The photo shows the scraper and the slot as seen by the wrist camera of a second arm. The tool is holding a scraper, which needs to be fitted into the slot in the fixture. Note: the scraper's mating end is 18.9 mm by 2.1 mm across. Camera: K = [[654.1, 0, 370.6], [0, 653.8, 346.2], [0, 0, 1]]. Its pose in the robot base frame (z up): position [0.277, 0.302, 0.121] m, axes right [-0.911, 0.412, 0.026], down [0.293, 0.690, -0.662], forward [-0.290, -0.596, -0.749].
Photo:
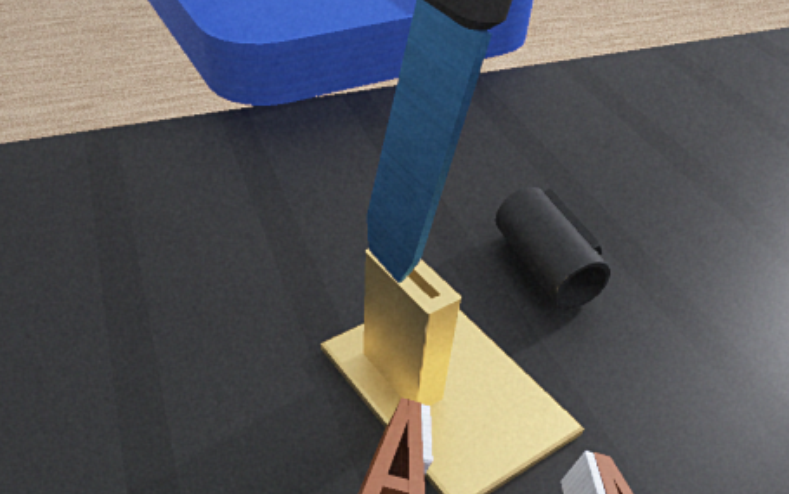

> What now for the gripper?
Tilt the scraper's rear end 9.7° left and 5.2° closer to the camera, pivoting on its tip. Roll it 2.2° counterclockwise, as seen from its rear end. Move the scraper 7 mm right and 7 mm farther from the camera. Then guide it straight in.

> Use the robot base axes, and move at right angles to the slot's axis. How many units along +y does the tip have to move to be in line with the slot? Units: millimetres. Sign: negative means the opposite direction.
-3

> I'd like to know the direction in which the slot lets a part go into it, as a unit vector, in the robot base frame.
[0.00, 0.00, -1.00]

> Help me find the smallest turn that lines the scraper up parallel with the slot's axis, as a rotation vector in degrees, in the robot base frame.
[0, 11, 0]

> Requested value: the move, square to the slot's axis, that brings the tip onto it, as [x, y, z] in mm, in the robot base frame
[-8.9, -2.6, 0.0]

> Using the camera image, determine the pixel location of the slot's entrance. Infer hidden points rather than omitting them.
x=411, y=273

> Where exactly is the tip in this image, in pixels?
x=384, y=266

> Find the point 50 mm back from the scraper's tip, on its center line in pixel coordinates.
x=444, y=46

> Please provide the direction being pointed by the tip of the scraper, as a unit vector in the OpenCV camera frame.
[-0.20, 0.70, 0.68]

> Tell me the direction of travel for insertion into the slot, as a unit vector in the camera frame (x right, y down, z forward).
[-0.03, 0.66, 0.75]

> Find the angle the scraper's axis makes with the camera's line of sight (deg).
54.2°

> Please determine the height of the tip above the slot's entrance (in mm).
8 mm

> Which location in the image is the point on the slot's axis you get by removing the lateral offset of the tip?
x=414, y=249

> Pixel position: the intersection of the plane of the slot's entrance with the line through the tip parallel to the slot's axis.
x=383, y=290
